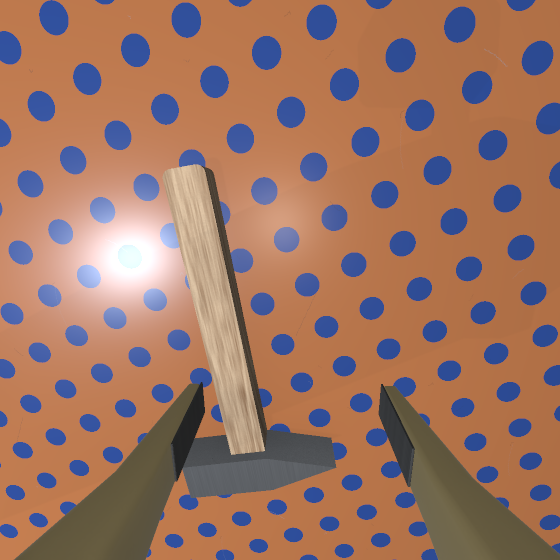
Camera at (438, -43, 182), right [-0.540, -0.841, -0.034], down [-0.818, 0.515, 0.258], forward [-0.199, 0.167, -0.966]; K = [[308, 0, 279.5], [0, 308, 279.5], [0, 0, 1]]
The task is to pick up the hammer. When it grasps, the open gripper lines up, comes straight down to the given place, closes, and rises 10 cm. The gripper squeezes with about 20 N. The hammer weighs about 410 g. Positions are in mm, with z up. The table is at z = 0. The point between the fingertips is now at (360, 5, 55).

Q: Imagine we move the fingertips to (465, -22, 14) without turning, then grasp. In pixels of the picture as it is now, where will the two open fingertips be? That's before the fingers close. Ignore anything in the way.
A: (148, 176) and (308, 174)

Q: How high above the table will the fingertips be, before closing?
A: 14 mm

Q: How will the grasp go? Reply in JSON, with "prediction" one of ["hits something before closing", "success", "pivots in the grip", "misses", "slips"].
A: {"prediction": "pivots in the grip"}

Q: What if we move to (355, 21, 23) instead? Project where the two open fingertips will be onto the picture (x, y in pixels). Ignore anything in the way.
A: (202, 382) and (343, 383)
